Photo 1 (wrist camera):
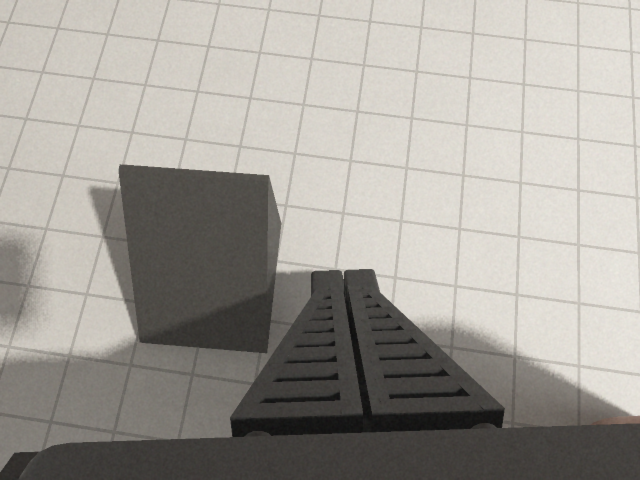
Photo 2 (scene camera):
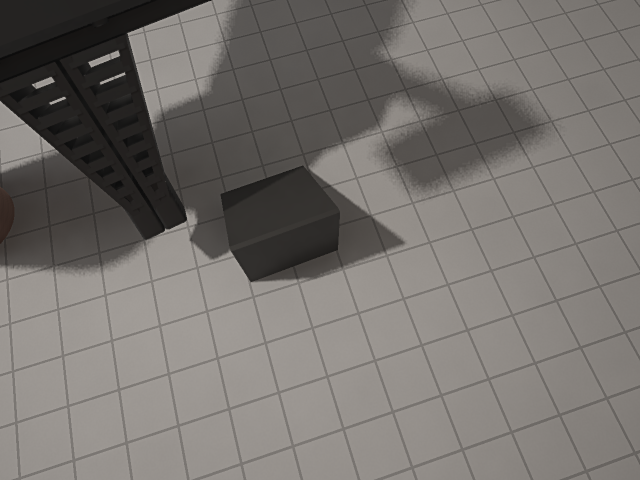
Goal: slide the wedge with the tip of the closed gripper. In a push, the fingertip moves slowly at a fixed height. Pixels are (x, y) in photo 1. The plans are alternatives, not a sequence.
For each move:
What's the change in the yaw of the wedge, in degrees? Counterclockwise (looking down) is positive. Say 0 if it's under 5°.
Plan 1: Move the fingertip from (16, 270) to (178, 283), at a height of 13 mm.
25
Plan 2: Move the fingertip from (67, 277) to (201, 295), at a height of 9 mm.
40
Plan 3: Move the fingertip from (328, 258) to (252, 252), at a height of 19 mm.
0
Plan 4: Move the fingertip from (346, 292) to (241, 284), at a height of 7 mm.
-13
